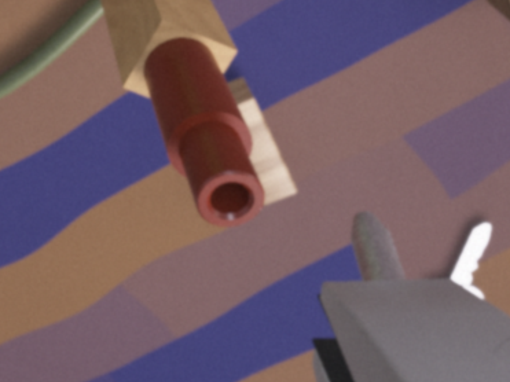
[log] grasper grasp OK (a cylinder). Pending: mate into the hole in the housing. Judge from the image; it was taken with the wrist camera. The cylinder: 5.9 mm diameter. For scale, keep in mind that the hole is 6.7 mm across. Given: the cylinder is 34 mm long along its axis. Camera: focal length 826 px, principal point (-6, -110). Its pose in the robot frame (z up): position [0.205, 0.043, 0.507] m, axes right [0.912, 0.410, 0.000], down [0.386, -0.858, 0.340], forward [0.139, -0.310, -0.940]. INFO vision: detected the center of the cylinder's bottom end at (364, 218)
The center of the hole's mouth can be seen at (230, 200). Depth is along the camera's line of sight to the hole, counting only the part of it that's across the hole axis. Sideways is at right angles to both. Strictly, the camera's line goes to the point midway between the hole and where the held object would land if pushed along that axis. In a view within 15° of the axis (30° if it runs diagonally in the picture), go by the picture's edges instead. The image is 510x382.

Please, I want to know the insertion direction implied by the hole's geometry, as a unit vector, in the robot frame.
[0.00, 0.00, -1.00]
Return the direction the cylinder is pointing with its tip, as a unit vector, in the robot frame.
[0.05, 0.20, -0.98]
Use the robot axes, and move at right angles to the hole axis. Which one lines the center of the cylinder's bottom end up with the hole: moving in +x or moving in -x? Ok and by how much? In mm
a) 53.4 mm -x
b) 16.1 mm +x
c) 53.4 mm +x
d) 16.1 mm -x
d
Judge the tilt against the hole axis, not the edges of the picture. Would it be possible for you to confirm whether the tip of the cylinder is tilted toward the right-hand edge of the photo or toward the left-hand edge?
It is tilted toward the right-hand edge.
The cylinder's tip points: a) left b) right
b
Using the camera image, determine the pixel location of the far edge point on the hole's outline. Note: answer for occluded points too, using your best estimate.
(238, 214)
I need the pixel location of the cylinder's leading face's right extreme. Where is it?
(375, 216)
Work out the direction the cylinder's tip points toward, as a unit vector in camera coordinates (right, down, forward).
[0.13, -0.48, 0.87]
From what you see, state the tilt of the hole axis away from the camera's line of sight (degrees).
43 deg
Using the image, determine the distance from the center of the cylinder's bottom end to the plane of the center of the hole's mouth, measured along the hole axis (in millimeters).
7.6 mm
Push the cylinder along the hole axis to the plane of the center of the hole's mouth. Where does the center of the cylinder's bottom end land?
(345, 186)
